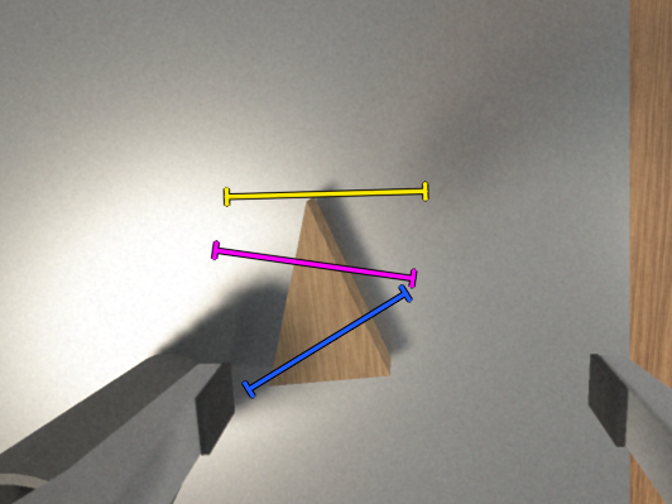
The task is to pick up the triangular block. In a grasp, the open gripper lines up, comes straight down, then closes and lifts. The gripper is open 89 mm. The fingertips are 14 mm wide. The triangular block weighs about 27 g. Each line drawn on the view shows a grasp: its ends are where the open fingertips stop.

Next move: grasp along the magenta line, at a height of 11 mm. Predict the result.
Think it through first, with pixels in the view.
Open fingertips: (215, 250) and (412, 278)
Way in: clear.
The fingers overlap it by 10 mm from their tips.
Width at the pads: 25 mm
Once gripped, the pads press on it about 20° from head-on.
Weight: about 27 g
Center of mass: (325, 316), 24 mm horizontally from the middle of where it's gripped
The pads can hold that.
Answer: It's held firmly, and lifts cleanly.
